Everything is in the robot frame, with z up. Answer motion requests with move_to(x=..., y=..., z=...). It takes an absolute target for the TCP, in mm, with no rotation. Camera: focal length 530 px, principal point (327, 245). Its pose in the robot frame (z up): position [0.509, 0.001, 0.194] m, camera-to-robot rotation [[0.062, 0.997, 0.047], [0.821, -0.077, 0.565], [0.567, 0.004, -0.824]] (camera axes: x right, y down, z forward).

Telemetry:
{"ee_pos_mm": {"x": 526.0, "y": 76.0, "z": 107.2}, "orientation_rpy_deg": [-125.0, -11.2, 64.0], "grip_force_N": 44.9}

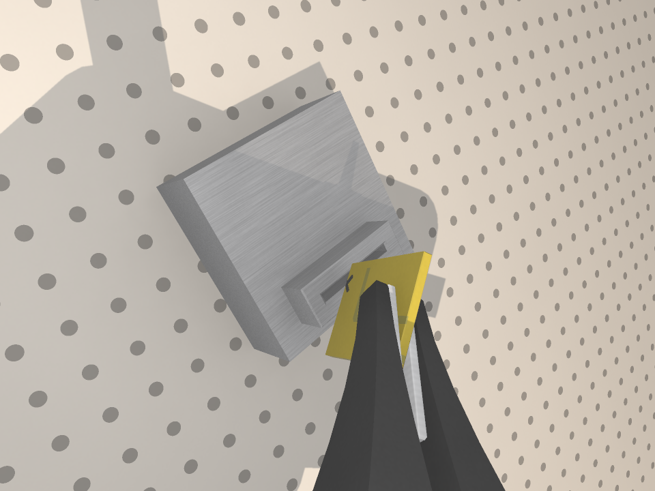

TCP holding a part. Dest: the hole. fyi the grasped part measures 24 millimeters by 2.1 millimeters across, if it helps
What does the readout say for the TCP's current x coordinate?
526.0

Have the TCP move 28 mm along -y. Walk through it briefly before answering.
Now at {"x": 526.0, "y": 76.0, "z": 107.2}
Move by {"x": 0.0, "y": -28.0, "z": 0.0}
x: 526.0 + 0.0 = 526.0
y: 76.0 - 28.0 = 48.0
z: 107.2 + 0.0 = 107.2
Final answer: move_to(x=526.0, y=48.0, z=107.2)
